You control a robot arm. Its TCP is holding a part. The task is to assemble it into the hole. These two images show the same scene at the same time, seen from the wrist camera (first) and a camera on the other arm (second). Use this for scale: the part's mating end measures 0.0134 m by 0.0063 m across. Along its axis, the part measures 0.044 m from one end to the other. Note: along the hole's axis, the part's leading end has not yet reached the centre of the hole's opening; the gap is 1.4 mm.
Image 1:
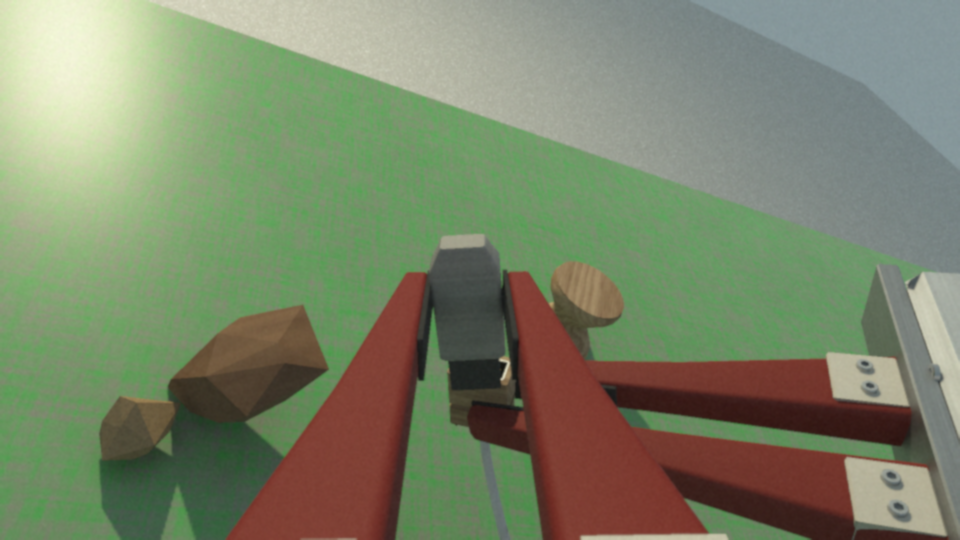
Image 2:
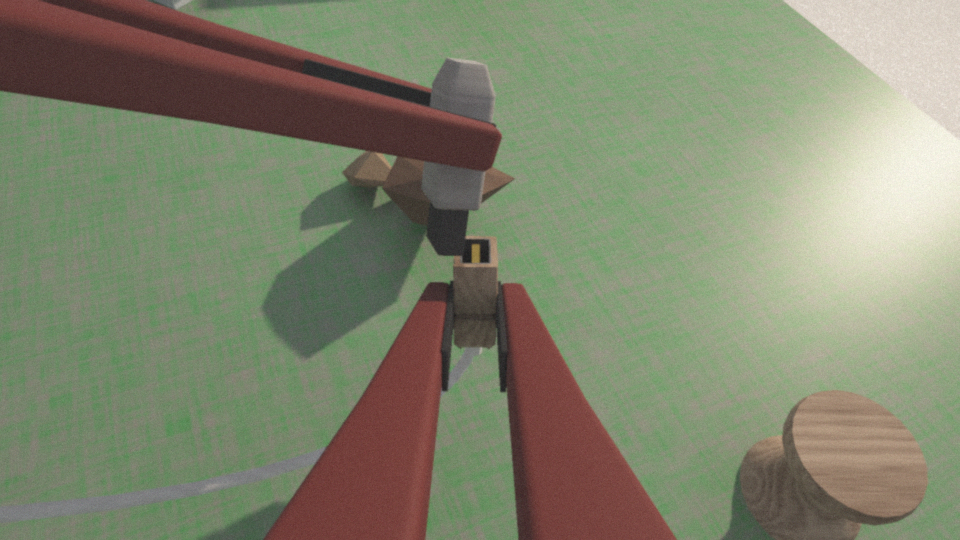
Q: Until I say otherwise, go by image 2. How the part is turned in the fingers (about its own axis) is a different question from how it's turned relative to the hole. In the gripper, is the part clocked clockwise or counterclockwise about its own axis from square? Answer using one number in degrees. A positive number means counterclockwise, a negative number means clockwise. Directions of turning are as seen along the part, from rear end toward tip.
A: -2
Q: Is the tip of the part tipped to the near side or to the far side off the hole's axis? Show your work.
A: If it were straight, the part would be seen about 65° from end-on
It's seen about 71° from end-on
Its rear end leans 71 - 65 = 6° to the far side, so its tip points to the near side
Answer: near side
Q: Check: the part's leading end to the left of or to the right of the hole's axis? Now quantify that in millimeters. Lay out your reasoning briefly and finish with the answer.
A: Tip at [444, 246], hole at [475, 250]
Gap along the axis ≈ 1.4 mm
Pushed straight in, it lands at [444, 251]
Its miss has a component of 31.8 px left
Scale that way ≈ 4.06 px/mm
Offset = 31.8 / 4.06 = 7.8 mm
Answer: 7.8 mm left
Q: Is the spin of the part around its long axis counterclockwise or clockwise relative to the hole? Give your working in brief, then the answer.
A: Across its tip, its midline runs from [431, 246] to [456, 246]
Matched to the hole, that would run from [431, 244] to [456, 247]
So it's rolled about 16° counterclockwise
Answer: counterclockwise
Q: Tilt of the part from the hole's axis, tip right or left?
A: left
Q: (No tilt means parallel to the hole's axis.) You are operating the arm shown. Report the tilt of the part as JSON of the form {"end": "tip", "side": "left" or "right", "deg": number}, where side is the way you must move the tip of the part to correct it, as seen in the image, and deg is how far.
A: {"end": "tip", "side": "right", "deg": 7}
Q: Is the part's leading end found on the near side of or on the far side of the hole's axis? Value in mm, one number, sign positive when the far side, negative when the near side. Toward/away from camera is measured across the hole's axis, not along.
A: -0.6
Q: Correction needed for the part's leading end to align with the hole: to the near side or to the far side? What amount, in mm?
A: 0.6 mm to the far side
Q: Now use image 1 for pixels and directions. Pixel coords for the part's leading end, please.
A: [476, 382]
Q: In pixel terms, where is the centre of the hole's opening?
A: [481, 365]
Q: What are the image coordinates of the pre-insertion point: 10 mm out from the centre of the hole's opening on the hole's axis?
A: [481, 340]
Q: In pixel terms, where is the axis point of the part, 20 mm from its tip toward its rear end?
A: [470, 322]
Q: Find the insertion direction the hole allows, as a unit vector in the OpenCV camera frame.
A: [0.01, 0.79, 0.61]
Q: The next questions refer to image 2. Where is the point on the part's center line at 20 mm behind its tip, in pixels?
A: [453, 166]
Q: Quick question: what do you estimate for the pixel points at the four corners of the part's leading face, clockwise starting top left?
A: [425, 236], [449, 237], [463, 256], [437, 256]
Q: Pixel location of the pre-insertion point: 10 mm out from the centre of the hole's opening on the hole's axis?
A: [476, 213]
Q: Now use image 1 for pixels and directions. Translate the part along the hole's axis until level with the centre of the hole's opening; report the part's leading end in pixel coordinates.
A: [476, 386]
